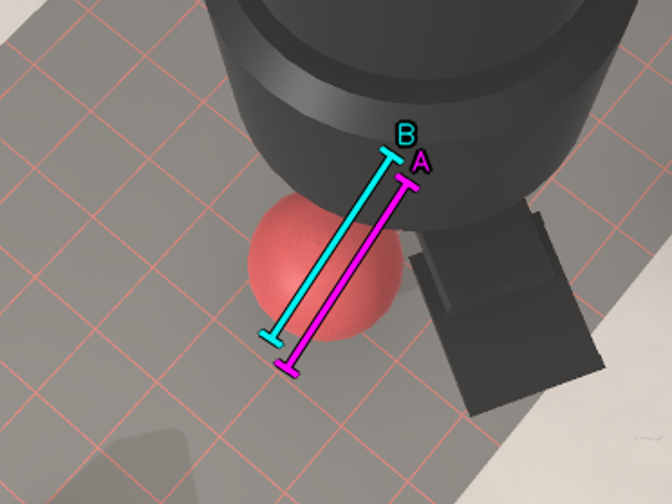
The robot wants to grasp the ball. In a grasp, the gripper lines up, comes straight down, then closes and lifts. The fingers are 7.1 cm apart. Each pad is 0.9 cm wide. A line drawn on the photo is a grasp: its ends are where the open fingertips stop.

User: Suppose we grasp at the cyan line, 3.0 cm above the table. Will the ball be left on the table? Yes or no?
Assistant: No
